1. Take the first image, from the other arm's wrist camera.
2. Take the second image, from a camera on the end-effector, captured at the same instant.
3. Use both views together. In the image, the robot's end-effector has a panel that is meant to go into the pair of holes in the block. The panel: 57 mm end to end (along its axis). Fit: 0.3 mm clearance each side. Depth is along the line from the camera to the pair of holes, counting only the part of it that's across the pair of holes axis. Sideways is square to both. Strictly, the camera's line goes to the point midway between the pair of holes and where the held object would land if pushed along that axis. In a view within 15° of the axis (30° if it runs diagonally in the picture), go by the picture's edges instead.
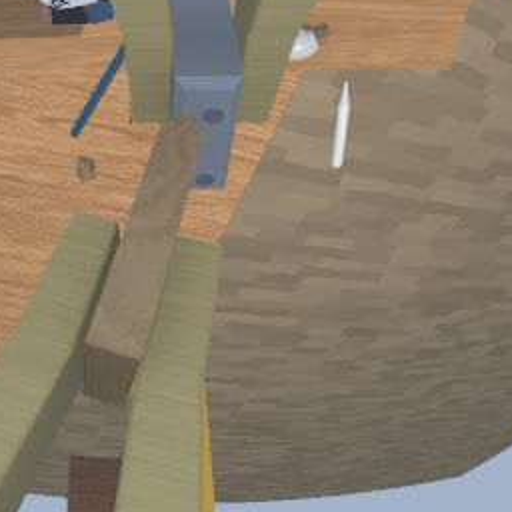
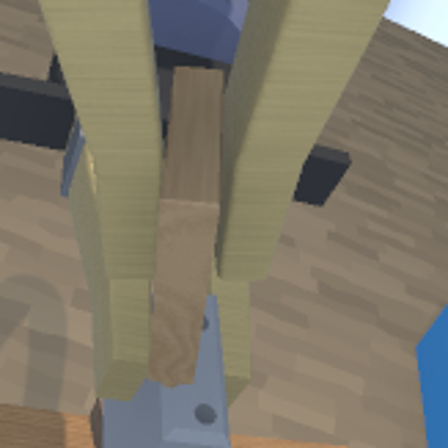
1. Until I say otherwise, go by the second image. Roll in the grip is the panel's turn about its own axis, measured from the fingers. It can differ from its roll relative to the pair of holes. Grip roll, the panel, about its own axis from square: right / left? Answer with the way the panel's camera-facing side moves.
left
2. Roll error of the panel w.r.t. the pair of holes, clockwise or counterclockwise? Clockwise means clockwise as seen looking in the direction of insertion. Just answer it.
clockwise
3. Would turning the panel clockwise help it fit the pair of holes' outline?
No.
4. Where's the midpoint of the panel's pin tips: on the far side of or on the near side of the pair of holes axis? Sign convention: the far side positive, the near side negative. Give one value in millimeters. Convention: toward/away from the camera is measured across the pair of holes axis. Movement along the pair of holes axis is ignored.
0.2
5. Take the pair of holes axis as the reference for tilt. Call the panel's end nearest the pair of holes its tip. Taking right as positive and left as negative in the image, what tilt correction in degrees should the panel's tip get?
-13°
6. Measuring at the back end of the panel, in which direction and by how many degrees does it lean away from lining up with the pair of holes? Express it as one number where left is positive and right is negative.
+13°
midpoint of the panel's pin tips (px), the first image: [178, 152]
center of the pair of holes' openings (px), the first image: [208, 150]
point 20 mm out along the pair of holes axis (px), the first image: [214, 217]
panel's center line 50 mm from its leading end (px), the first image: [117, 347]
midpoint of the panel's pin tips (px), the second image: [174, 333]
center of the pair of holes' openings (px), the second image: [202, 366]
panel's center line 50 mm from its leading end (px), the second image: [192, 159]
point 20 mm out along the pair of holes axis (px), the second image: [236, 313]
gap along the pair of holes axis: 4.3 mm
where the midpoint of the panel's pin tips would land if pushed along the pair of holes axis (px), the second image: [168, 344]
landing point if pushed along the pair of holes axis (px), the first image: [177, 138]
